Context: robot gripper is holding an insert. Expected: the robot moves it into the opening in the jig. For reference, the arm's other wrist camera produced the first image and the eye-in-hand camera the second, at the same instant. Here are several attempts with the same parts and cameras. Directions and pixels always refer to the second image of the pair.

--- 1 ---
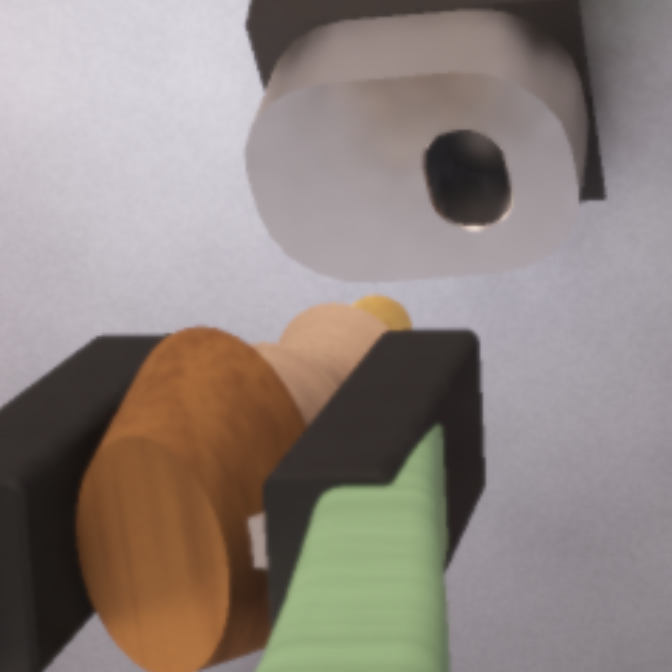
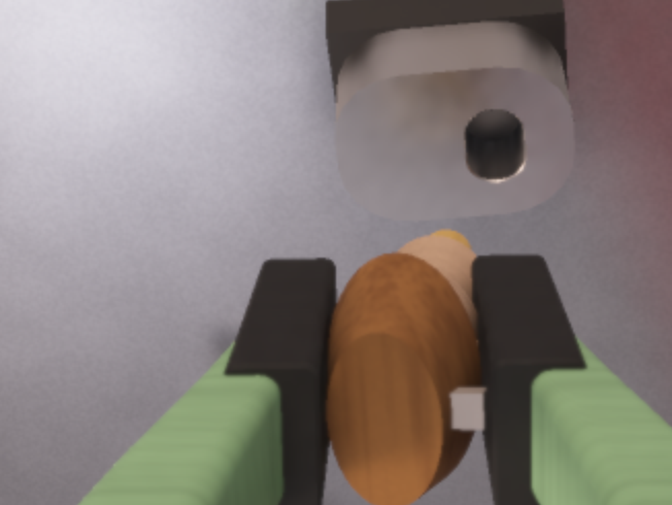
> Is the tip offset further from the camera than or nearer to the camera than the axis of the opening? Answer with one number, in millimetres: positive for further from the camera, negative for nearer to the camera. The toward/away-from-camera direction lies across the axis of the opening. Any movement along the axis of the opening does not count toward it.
8
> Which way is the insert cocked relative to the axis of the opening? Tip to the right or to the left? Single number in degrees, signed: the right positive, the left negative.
9
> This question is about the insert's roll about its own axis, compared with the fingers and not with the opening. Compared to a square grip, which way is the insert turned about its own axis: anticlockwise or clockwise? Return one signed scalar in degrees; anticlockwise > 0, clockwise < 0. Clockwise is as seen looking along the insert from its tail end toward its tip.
3
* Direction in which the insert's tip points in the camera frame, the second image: [0.18, -0.24, 0.95]
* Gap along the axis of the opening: 17 mm

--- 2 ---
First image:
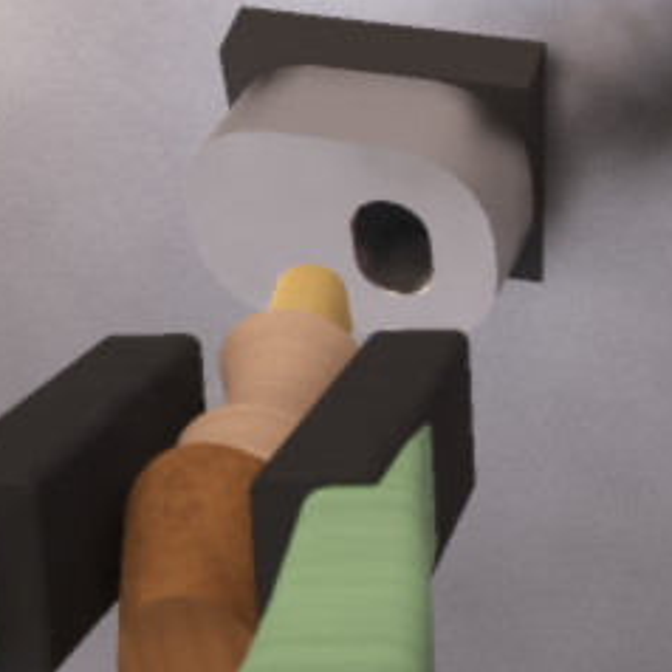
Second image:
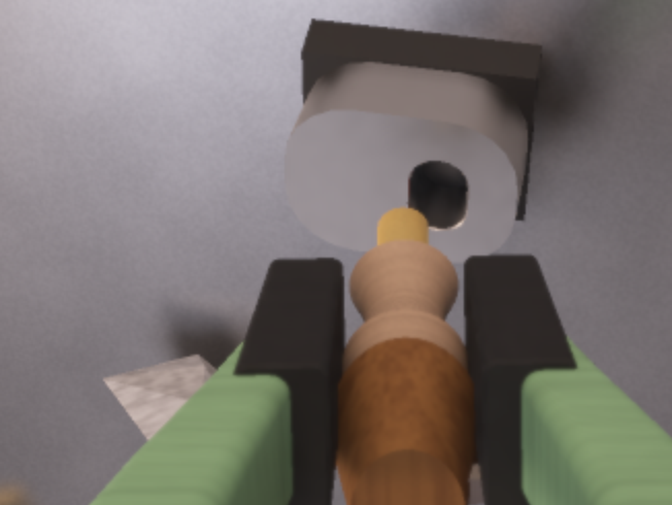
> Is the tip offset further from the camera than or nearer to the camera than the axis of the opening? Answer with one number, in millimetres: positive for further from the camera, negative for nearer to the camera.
-3
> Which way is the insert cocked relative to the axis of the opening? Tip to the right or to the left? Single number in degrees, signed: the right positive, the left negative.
-11
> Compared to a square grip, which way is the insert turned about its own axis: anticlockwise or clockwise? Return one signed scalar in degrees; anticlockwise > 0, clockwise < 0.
0
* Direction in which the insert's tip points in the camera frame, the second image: [-0.01, -0.56, 0.83]
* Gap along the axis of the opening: 14 mm

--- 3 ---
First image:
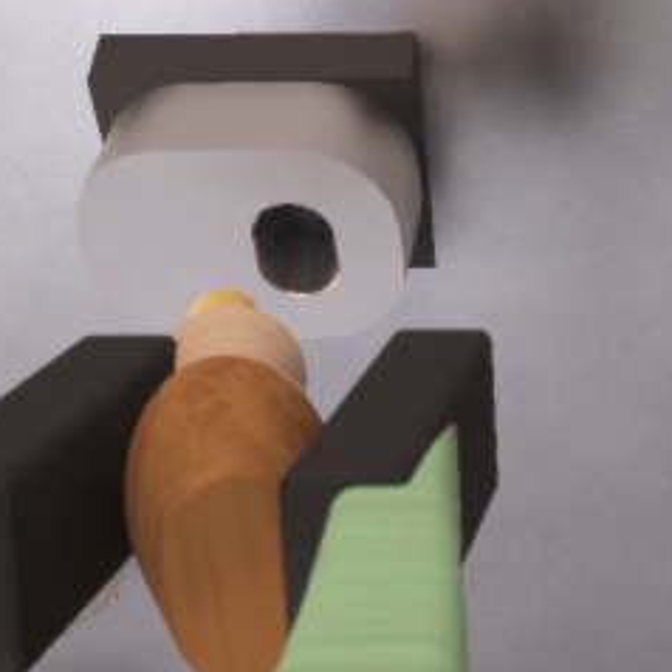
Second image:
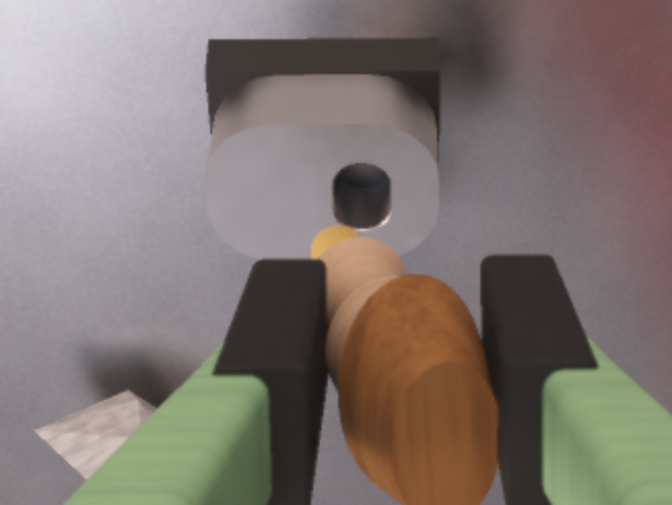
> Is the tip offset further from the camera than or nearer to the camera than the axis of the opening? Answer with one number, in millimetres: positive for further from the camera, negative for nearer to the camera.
-2
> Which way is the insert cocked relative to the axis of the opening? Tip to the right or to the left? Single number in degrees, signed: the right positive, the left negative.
-16
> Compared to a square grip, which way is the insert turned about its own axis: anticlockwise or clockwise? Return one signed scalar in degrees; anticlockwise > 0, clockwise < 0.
2
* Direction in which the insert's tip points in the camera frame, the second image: [-0.30, -0.32, 0.90]
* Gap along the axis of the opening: 17 mm

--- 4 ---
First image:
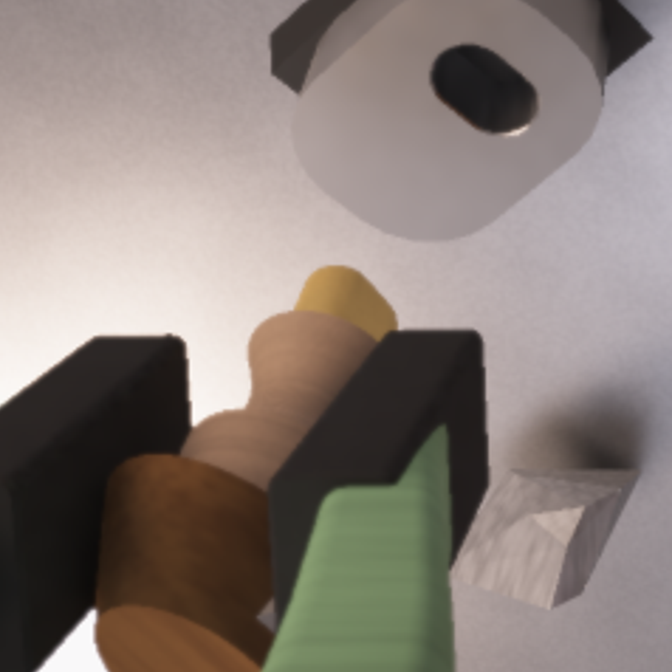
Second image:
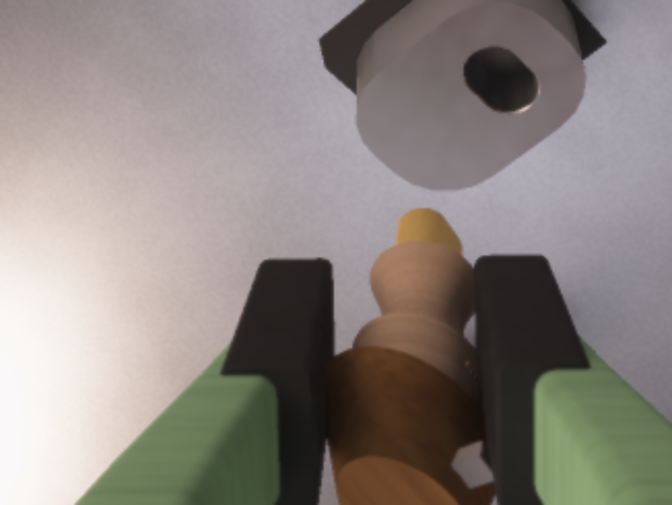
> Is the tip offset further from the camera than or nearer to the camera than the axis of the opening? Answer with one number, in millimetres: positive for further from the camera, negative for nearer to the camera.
9
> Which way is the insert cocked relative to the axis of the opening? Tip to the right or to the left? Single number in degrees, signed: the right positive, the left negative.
5
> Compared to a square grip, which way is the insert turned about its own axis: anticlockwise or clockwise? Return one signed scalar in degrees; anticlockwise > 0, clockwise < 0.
30
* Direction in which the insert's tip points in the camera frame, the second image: [0.08, -0.57, 0.82]
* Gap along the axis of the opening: 25 mm

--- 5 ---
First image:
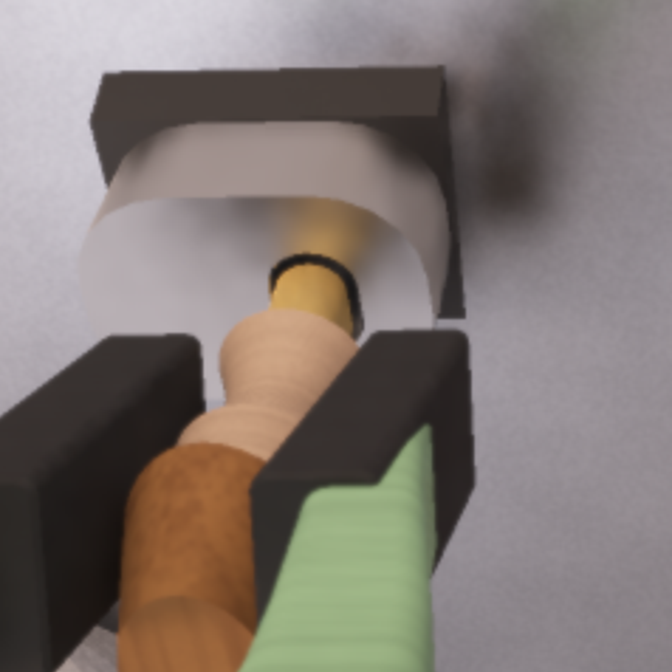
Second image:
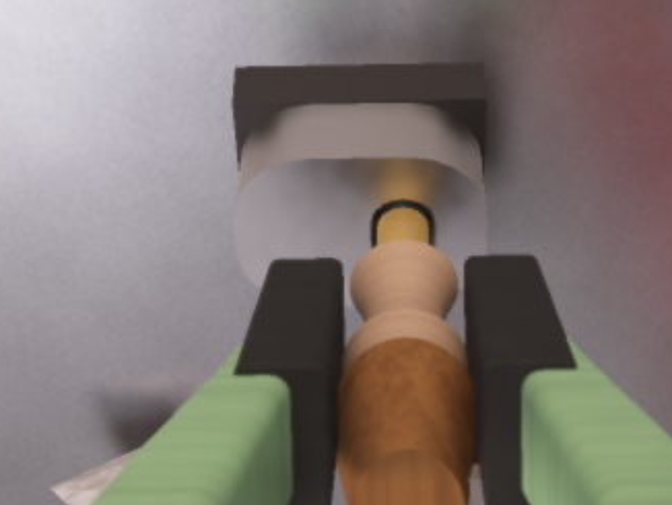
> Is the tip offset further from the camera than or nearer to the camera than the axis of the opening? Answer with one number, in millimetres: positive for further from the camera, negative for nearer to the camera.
0
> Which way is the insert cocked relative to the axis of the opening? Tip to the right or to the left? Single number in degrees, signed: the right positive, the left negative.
0
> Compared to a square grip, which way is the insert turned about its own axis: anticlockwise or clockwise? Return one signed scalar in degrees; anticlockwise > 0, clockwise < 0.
0
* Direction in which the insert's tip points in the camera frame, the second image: [-0.01, -0.56, 0.83]
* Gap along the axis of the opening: 0 mm
